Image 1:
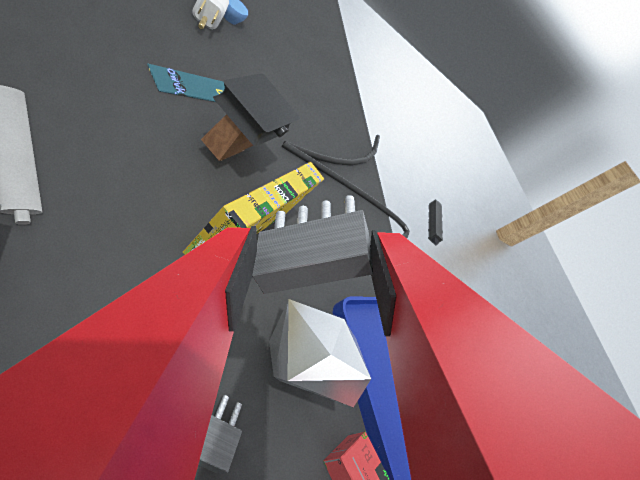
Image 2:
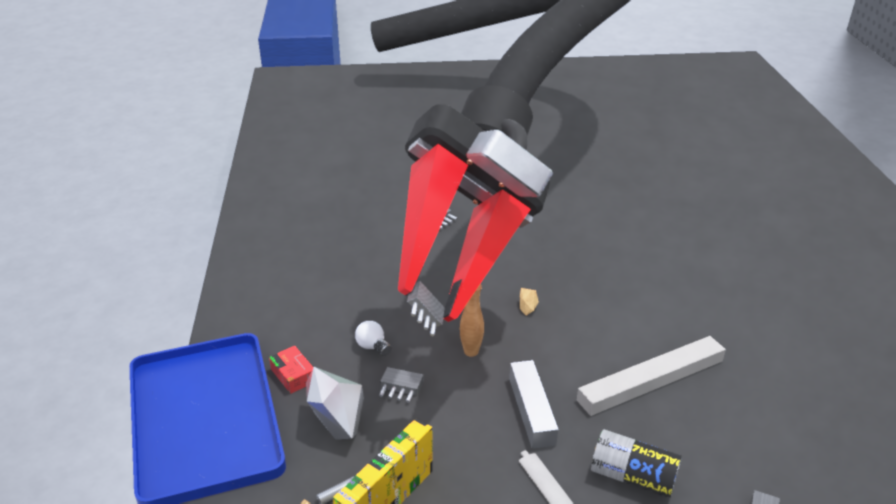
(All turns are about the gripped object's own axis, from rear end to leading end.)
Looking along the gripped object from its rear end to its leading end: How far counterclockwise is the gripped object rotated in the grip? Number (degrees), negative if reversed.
18

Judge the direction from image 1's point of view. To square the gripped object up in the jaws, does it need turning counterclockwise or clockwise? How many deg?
18° clockwise

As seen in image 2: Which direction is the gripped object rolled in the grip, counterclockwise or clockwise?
clockwise

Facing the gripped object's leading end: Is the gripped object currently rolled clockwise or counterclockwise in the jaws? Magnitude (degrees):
18° clockwise
